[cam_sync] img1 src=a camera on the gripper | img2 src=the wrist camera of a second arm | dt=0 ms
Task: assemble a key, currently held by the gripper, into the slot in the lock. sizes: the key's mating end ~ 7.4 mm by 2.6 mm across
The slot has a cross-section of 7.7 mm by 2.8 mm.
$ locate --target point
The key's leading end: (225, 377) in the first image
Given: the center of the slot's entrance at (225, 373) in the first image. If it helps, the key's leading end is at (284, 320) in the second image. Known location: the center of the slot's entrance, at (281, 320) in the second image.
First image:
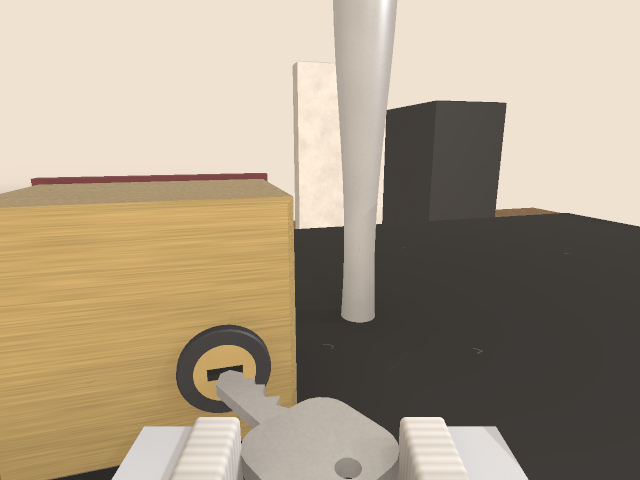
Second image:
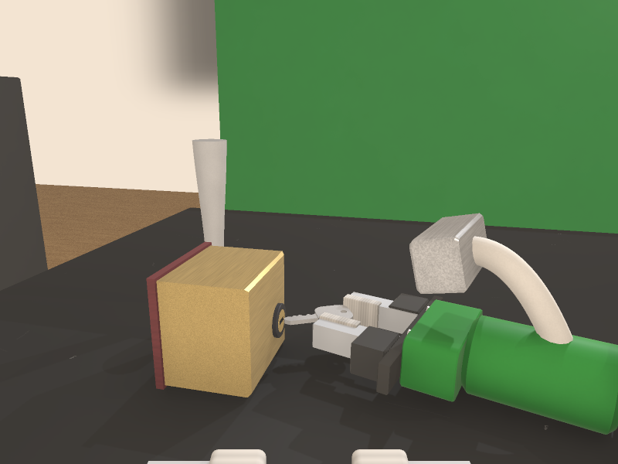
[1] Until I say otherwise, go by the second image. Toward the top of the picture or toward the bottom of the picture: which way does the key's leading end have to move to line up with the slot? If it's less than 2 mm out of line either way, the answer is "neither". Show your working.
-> Tip at (284, 320), slot at (281, 320)
Gap along the axis ≈ 1.8 mm
Pushed straight in, it lands at (281, 320)
Its miss has a component of 0.1 px toward the top of the picture
Scale that way ≈ 1.72 px/mm
Offset = 0.1 / 1.72 = 0.1 mm
Answer: neither
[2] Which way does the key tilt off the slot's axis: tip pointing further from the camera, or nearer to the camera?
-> Nearer
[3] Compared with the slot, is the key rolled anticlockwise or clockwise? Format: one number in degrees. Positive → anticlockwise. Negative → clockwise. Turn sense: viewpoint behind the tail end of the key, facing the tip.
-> 0
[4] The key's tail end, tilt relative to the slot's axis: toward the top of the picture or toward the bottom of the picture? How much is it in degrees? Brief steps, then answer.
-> Tip at (284, 320)
30 mm back along its center line: (333, 315)
If it were straight, that would be at (334, 326)
The difference has a component of 11.1 px toward the top of the picture
At about 1.72 px/mm, that's 11.1 / 1.72 = 6.5 mm
Its tail end leans asin(6.5 / 30) = 13° that way, so its tip points toward the bottom of the picture
Answer: Up, 13°
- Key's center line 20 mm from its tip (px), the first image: (281, 423)
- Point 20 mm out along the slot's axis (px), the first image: (231, 436)
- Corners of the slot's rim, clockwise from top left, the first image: (206, 370), (242, 364), (243, 375), (207, 381)
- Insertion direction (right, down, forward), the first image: [-0.28, -0.23, 0.93]
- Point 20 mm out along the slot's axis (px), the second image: (314, 324)
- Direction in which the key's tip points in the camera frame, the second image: [-0.98, 0.07, -0.20]
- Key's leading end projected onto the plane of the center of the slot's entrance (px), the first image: (225, 372)
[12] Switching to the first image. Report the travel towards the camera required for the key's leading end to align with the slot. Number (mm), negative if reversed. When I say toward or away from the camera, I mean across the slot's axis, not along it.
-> -0.1
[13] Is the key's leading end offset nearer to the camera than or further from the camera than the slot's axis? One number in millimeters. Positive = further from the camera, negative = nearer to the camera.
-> -0.1
